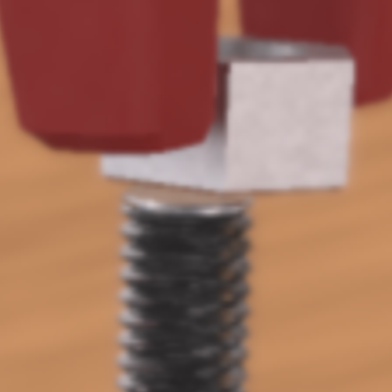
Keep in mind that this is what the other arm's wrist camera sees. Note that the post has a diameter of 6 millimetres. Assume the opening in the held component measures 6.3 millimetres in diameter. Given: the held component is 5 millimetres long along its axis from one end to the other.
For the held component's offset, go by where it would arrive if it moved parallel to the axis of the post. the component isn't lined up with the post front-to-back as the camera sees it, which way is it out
forward, toward the camera
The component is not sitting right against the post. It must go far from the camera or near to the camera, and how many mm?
Far from the camera, by 6 mm.
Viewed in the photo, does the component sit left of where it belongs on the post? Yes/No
No
